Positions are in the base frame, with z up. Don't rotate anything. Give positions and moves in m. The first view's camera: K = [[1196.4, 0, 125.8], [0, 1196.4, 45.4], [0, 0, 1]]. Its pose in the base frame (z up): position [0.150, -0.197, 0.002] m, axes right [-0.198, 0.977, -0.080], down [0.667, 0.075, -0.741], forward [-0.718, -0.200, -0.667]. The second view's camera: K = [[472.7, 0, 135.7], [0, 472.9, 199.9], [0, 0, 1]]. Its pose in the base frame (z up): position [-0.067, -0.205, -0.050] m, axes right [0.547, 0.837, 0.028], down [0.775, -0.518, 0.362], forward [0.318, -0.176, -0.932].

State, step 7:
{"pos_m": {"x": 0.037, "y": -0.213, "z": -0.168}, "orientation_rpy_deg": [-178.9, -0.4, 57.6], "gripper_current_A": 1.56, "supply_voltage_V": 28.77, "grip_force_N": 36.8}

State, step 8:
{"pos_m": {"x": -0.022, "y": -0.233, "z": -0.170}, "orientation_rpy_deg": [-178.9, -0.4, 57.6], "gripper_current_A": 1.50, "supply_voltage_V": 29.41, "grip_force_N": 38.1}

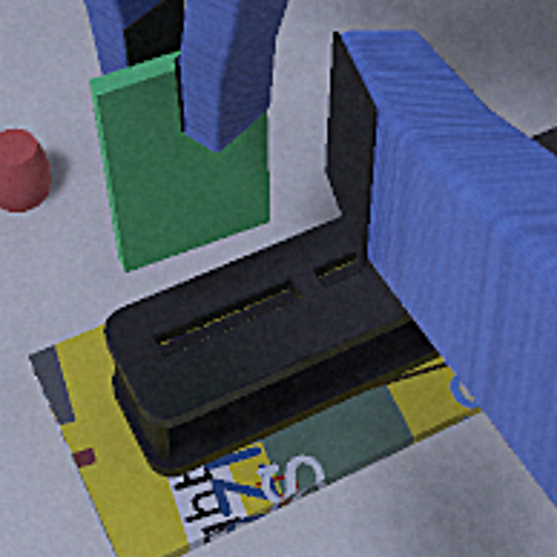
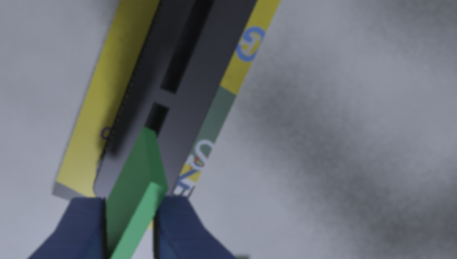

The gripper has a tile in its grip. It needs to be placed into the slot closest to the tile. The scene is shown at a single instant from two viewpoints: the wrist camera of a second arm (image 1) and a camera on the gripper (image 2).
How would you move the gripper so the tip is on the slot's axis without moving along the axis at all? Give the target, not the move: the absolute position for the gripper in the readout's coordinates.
{"x": -0.020, "y": -0.225, "z": -0.170}

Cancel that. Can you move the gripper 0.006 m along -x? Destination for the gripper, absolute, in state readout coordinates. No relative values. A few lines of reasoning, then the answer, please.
Now at {"x": -0.022, "y": -0.233, "z": -0.170}
Move by {"x": -0.006, "y": 0.000, "z": 0.000}
x: -0.022 - 0.006 = -0.028
y: -0.233 + 0.000 = -0.233
z: -0.170 + 0.000 = -0.170
Answer: {"x": -0.028, "y": -0.233, "z": -0.170}

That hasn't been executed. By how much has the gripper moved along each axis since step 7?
{"x": -0.059, "y": -0.020, "z": -0.002}
